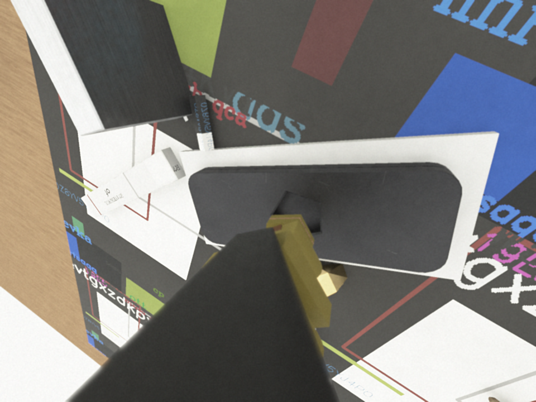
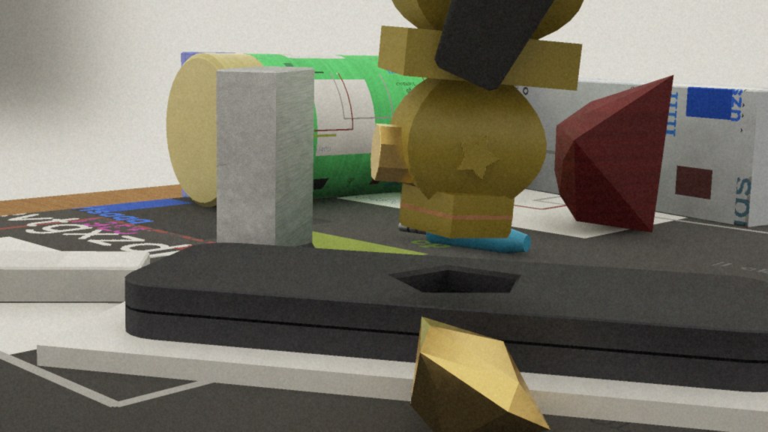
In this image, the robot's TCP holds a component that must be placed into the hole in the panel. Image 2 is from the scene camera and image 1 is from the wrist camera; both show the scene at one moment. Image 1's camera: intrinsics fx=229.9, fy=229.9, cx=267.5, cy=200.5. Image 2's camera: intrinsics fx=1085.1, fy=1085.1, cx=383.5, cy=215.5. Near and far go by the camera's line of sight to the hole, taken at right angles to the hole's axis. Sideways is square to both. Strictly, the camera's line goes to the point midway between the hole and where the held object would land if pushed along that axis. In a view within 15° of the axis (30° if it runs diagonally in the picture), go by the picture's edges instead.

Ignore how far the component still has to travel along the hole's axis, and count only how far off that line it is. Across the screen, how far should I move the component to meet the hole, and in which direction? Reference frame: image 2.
1.0 mm to the right
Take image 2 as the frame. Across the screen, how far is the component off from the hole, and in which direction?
1.0 mm to the left
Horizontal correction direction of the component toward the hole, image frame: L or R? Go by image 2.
R
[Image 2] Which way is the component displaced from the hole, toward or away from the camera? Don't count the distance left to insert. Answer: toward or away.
toward
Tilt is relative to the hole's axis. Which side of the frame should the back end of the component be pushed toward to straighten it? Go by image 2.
Left
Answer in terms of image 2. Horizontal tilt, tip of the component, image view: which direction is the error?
Left
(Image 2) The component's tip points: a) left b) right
a
